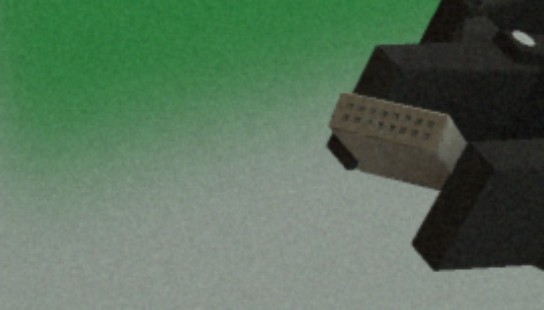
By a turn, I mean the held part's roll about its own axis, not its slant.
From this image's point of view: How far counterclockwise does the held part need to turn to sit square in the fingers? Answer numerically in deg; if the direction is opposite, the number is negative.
-32
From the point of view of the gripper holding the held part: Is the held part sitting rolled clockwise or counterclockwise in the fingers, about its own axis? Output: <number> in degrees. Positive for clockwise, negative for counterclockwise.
32
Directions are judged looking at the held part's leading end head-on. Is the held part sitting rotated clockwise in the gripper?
No
